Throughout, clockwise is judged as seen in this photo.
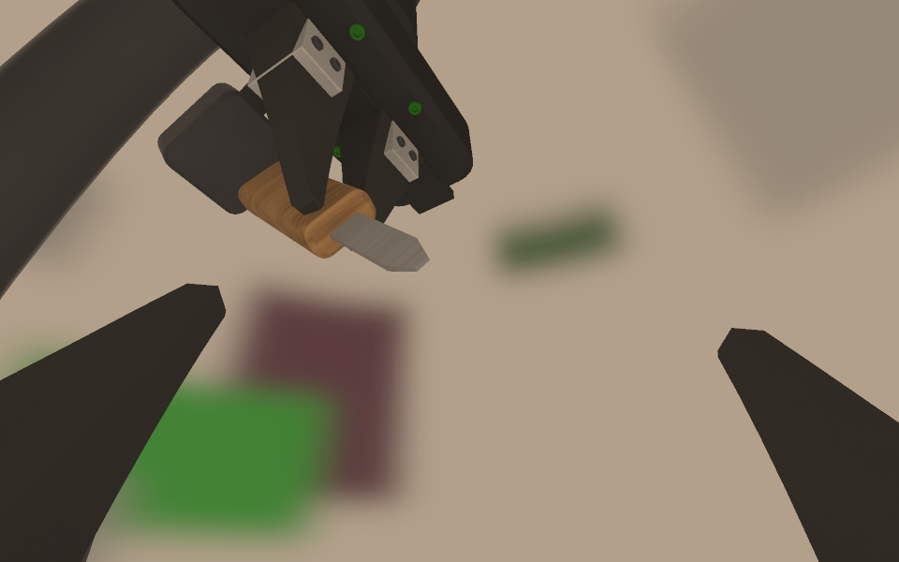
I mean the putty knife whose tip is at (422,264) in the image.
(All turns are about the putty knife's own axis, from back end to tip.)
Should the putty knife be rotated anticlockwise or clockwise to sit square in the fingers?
anticlockwise
